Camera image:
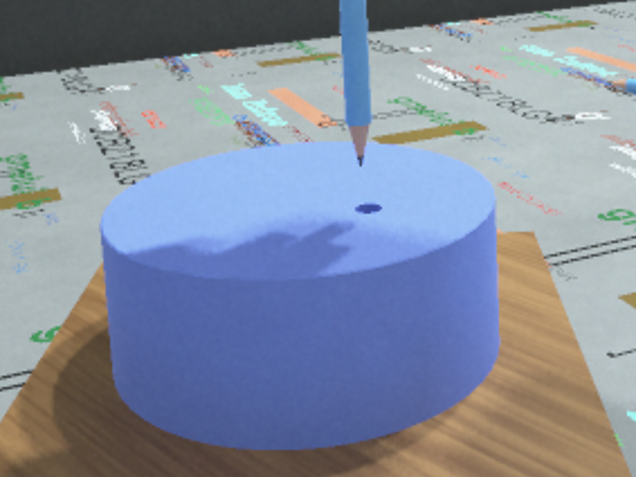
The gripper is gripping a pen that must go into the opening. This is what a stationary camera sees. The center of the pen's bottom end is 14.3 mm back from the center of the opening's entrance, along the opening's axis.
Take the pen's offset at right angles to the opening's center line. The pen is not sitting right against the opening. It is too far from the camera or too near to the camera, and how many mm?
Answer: Too near to the camera, by 5.1 mm.

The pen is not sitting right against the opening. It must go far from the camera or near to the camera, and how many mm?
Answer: Far from the camera, by 5.1 mm.

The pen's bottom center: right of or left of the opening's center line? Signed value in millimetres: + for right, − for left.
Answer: -1.5

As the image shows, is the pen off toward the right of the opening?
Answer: No
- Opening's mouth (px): [368, 208]
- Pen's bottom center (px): [360, 165]
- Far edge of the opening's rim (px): [368, 203]
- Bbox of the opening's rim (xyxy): [354, 203, 381, 213]
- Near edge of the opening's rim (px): [368, 213]
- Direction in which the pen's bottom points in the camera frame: [0.05, 0.99, 0.15]
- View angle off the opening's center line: 70 deg
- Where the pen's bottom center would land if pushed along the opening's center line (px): [363, 215]
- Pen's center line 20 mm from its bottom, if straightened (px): [357, 95]
